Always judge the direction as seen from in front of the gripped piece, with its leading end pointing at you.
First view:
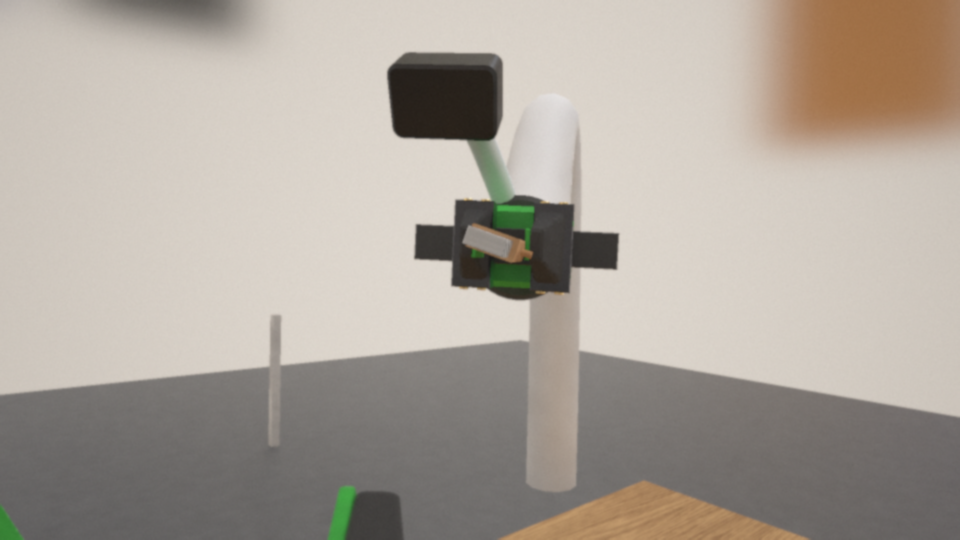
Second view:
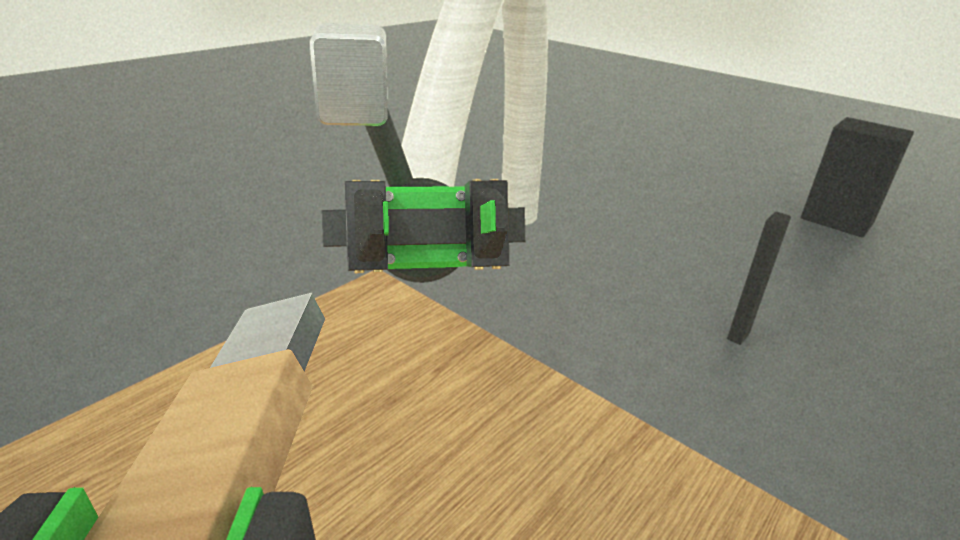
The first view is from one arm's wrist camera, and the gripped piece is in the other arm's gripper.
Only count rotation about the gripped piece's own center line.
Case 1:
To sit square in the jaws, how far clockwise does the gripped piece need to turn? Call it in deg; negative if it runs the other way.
-17.0
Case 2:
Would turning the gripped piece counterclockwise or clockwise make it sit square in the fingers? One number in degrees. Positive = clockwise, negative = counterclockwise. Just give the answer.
-17.0
